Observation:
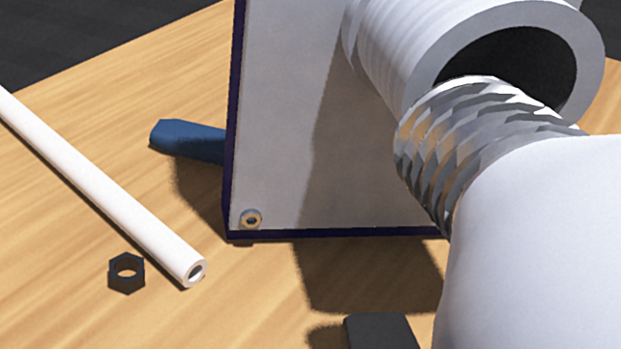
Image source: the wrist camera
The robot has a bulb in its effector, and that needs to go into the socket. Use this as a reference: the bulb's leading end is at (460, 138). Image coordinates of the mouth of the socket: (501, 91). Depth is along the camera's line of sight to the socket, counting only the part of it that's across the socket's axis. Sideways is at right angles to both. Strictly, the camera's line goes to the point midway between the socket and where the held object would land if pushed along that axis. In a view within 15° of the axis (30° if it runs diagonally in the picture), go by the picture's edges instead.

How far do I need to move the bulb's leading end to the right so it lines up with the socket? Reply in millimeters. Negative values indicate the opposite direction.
10.5

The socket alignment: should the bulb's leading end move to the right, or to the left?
Right

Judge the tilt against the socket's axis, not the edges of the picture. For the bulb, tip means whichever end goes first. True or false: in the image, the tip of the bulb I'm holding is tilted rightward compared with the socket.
False

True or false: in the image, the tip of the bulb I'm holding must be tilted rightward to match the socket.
True

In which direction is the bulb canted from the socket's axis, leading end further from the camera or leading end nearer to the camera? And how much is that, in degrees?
Further, 8.0°

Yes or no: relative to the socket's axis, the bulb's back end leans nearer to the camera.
Yes

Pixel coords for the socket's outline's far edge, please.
(535, 132)

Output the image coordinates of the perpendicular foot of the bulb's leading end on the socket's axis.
(520, 110)

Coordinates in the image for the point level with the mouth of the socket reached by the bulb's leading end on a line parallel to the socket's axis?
(445, 118)
